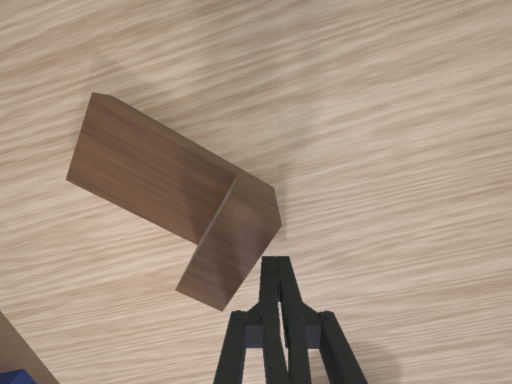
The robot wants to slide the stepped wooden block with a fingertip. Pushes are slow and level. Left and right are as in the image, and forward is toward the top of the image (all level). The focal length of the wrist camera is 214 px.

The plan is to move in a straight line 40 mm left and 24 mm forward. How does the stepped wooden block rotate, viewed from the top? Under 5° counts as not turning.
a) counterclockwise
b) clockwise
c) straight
b
